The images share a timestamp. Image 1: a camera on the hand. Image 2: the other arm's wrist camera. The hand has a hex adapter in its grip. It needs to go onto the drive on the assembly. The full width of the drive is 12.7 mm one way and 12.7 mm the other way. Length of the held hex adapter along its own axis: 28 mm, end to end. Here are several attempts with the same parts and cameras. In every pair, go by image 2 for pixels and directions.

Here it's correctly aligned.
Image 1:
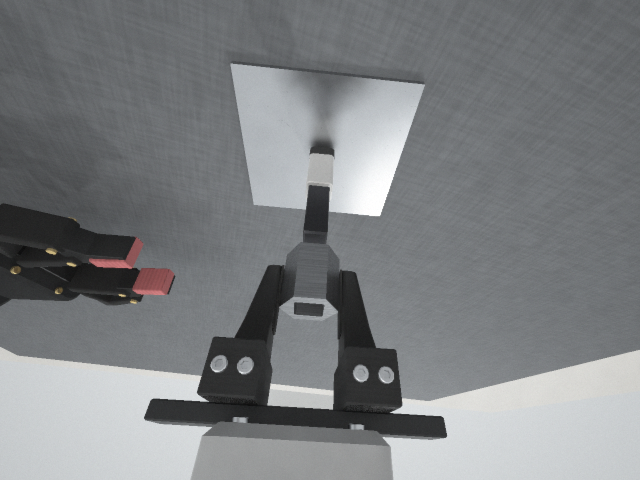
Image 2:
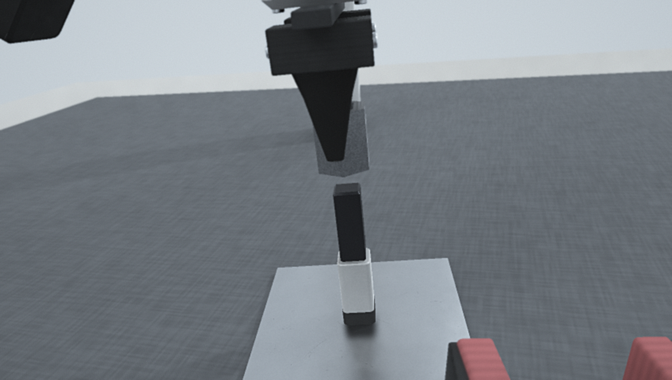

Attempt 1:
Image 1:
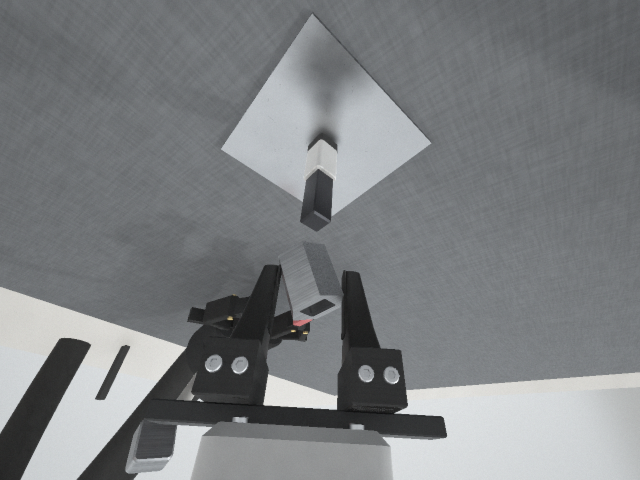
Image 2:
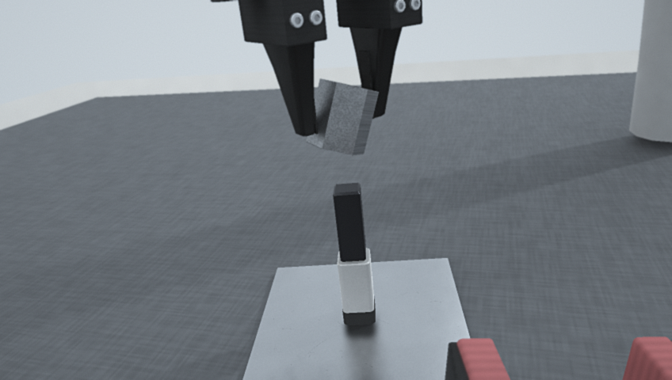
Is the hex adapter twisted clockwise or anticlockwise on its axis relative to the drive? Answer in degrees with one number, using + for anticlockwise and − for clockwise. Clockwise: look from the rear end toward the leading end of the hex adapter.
-23
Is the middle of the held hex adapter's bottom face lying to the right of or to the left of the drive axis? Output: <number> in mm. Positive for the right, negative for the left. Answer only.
-3.4
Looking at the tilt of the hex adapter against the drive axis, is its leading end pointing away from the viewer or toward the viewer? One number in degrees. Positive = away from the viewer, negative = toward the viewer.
-10
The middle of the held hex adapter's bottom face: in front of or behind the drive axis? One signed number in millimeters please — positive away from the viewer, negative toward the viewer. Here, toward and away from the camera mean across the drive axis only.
-4.4

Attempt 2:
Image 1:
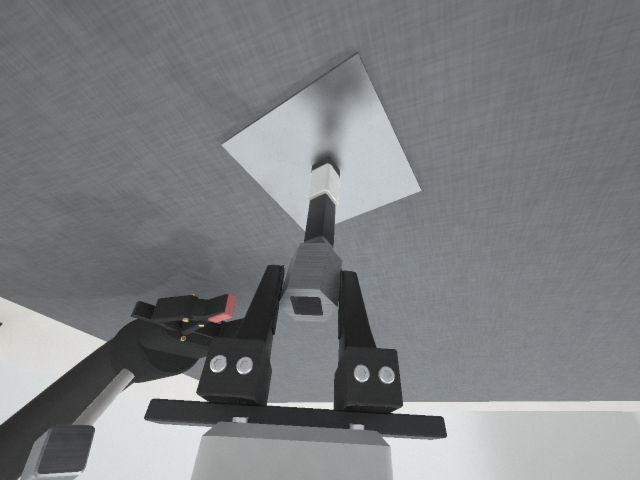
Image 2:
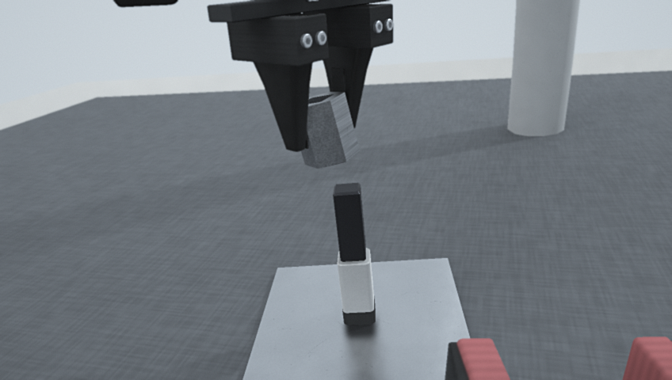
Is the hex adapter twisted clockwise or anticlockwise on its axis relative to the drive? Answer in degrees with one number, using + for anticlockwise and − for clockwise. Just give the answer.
-26
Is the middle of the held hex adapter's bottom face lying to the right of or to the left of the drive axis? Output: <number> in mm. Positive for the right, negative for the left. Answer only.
-5.2
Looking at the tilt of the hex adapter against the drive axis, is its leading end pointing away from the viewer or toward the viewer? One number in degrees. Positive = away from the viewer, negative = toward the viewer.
-2
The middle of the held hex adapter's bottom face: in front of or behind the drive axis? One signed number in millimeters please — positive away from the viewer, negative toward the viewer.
4.0

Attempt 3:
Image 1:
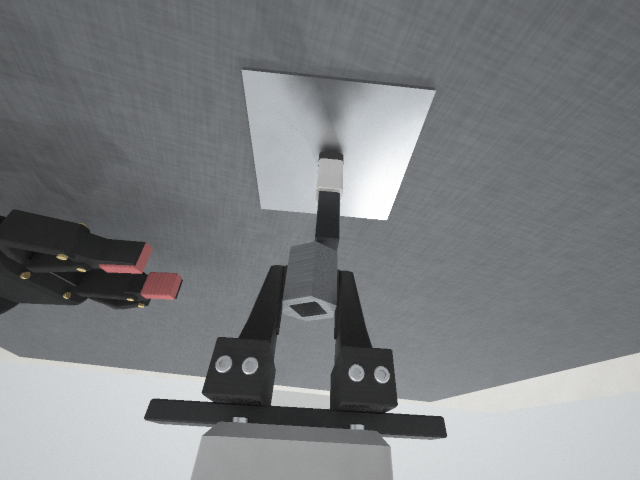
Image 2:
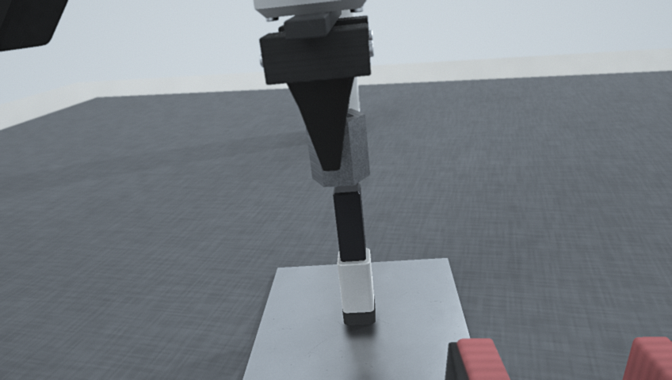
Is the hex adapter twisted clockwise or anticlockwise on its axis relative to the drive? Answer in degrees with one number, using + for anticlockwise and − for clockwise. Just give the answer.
28
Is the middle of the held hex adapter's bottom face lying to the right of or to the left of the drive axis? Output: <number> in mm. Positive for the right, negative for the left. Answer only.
-2.1
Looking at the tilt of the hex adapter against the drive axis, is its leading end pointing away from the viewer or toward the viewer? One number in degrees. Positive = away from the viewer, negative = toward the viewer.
0
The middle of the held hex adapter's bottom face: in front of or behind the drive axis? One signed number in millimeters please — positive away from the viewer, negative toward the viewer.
-6.2

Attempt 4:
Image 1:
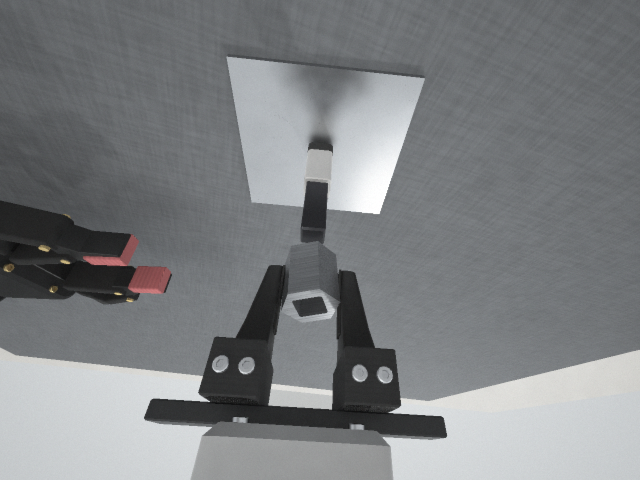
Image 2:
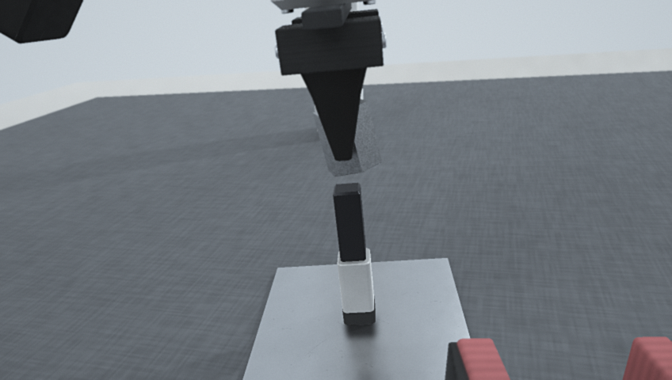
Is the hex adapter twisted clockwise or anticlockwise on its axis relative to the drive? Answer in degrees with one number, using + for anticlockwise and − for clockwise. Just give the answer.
17
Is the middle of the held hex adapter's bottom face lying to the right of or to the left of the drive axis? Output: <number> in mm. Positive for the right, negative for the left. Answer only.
4.8
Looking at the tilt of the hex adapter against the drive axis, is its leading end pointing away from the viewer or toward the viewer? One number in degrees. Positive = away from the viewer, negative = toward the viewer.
-5
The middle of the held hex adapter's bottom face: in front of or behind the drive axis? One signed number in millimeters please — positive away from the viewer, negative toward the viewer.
-0.5
